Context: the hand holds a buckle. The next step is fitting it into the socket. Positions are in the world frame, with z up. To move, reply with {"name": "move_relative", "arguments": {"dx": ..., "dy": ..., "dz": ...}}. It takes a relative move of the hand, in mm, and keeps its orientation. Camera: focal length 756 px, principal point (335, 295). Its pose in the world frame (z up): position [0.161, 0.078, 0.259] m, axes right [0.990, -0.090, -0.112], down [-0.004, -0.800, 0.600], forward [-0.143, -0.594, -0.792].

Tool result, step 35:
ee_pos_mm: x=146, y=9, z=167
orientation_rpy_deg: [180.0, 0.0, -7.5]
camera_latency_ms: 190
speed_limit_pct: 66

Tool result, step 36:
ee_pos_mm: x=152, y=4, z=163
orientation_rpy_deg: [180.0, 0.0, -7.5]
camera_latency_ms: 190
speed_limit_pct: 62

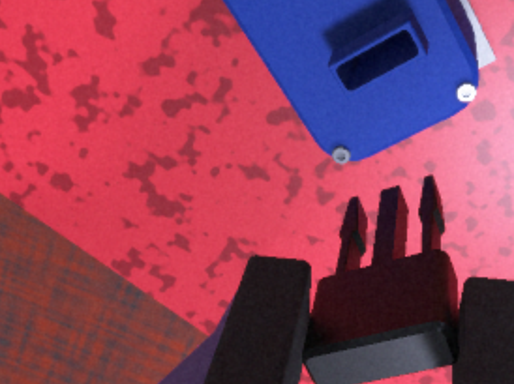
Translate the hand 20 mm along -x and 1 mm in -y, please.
{"name": "move_relative", "arguments": {"dx": -20, "dy": -1, "dz": 0}}

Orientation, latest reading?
[180.0, 0.0, -7.5]

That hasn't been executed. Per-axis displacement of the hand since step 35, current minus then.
x=6, y=-5, z=-4
